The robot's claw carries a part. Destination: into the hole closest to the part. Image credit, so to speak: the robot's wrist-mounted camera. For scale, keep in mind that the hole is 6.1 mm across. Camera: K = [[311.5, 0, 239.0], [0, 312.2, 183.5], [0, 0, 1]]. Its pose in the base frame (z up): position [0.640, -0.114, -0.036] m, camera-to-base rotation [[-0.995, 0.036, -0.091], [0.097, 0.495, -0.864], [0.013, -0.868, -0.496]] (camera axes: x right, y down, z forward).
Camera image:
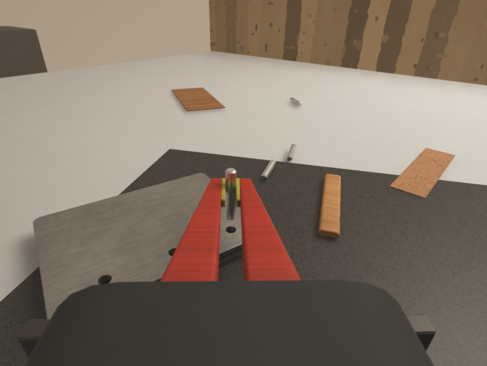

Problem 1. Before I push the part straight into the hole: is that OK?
Yes. It's lined up and straight, so guide it straight in.
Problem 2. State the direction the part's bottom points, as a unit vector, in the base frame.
[0.01, 0.00, -1.00]
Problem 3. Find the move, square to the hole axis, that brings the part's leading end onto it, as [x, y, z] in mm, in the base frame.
[-0.2, 0.0, 0.0]
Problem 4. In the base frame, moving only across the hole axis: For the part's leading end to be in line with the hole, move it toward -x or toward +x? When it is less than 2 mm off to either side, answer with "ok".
ok
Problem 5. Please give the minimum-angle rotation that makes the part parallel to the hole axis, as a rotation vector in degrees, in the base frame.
[0, 0, 0]
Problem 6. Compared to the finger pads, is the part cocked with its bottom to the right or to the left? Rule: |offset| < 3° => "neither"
neither
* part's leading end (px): [230, 218]
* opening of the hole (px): [230, 229]
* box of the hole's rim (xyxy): [225, 226, 236, 233]
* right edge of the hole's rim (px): [236, 229]
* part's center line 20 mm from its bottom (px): [230, 187]
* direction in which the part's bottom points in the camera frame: [-0.02, 0.87, 0.50]
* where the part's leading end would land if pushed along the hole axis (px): [230, 229]
